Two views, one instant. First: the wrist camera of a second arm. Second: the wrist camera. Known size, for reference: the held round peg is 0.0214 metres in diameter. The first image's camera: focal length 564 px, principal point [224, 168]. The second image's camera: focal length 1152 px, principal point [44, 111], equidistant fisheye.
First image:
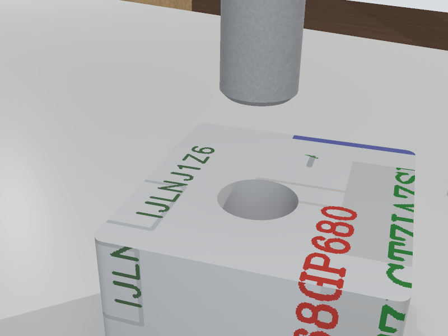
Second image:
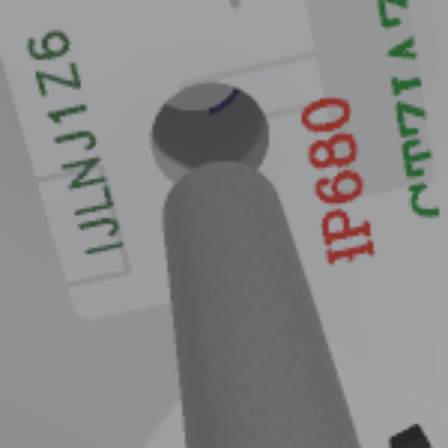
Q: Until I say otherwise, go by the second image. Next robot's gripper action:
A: It's lined up and straight, so guide it straight in.
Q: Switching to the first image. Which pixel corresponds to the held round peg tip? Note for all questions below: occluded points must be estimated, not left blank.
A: [258, 94]
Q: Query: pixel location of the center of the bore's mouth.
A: [257, 198]
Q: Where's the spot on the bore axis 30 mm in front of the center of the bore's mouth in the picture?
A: [261, 104]
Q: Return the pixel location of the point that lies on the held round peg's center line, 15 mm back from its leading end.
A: [261, 39]
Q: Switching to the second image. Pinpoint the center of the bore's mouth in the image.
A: [210, 139]
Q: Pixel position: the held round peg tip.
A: [221, 212]
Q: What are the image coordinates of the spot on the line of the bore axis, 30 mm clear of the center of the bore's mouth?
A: [223, 199]
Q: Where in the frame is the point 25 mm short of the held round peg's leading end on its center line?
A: [236, 279]
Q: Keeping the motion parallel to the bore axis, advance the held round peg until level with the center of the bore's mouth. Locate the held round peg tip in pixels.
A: [207, 144]
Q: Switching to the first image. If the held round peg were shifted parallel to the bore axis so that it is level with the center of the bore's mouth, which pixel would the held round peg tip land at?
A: [254, 199]
